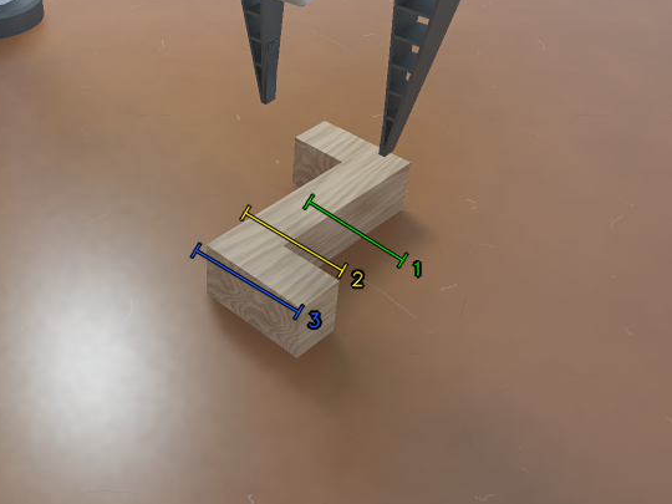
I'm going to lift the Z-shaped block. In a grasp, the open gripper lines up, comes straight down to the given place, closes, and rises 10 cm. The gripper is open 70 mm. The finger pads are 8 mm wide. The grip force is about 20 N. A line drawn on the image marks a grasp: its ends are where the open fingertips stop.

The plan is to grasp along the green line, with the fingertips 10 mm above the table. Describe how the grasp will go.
It's held firmly, and lifts cleanly.
